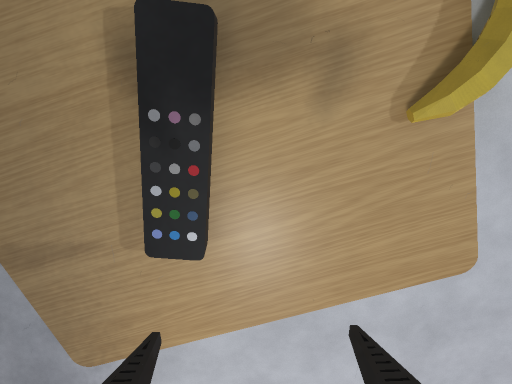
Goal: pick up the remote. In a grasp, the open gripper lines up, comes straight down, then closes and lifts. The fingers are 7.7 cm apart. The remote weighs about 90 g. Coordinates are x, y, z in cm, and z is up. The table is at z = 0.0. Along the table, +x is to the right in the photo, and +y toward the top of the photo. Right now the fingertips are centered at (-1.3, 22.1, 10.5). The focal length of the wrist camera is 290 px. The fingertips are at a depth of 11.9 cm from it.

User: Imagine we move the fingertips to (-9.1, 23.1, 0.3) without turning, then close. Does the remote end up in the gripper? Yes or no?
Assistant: No

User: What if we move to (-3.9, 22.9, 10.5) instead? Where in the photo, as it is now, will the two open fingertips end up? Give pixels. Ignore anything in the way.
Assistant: (91, 321) and (287, 314)
